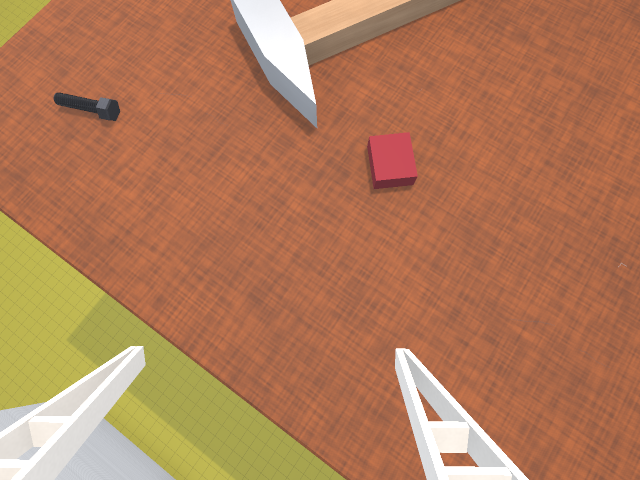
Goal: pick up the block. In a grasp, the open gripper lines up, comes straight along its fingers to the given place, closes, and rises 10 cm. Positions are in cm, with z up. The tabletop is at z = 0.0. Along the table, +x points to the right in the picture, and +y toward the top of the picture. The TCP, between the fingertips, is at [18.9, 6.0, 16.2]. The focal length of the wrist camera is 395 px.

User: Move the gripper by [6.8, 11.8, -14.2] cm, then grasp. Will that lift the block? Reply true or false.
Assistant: false
